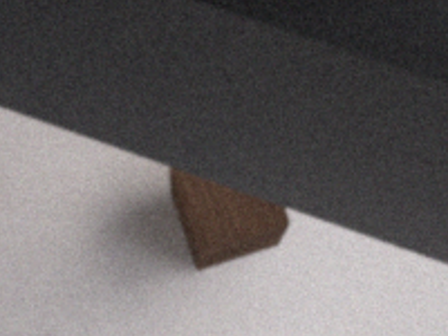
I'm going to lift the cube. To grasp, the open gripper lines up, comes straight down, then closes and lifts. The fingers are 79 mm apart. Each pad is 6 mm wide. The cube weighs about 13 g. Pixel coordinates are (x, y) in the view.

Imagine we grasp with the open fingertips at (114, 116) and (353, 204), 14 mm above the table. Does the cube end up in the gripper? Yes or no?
No
